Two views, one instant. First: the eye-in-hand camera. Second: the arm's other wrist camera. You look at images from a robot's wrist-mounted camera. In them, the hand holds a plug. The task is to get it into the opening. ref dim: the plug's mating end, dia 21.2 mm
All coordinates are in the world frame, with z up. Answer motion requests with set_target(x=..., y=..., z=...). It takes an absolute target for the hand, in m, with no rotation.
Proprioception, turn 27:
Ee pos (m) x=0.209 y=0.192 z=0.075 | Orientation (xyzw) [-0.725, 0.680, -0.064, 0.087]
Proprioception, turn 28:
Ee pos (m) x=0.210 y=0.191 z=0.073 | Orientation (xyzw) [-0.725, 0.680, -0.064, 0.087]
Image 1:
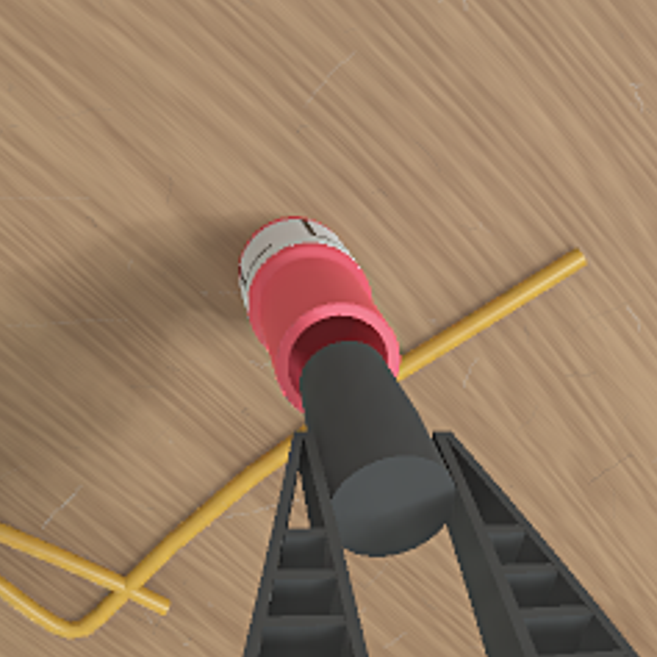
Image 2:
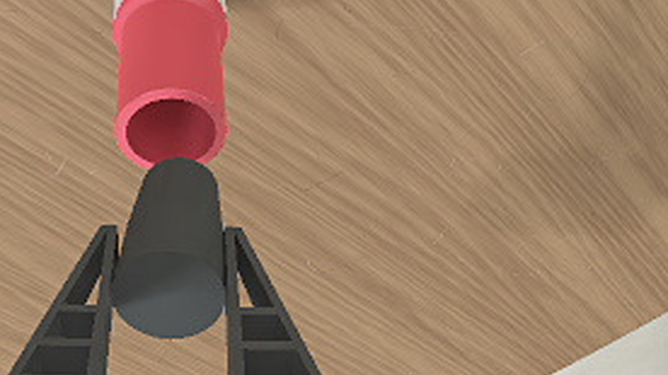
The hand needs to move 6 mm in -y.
set_target(x=0.210, y=0.185, z=0.073)
